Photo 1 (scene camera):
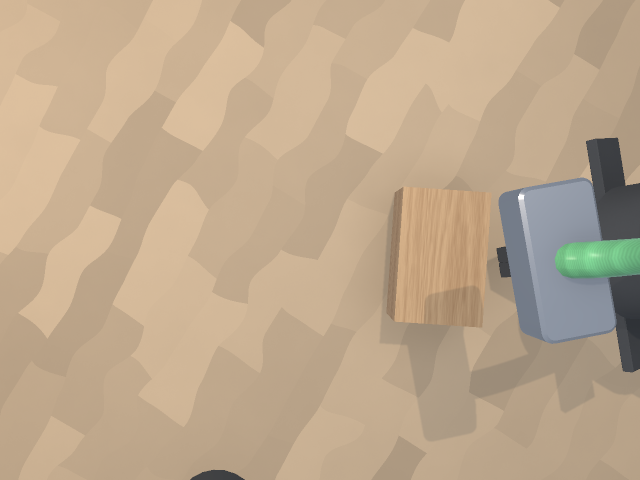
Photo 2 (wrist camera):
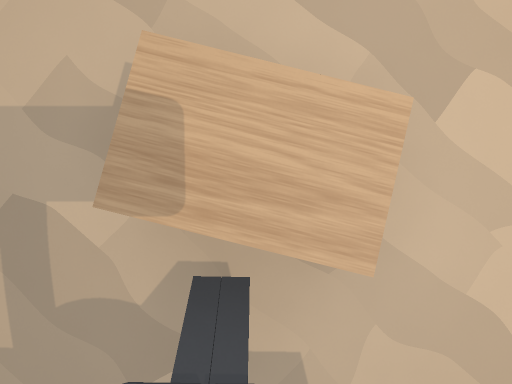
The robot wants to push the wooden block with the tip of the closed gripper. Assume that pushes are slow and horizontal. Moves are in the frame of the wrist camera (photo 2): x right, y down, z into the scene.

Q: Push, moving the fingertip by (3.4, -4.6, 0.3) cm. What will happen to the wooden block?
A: It slides, and turns counterclockwise by about 35° (seen from above).
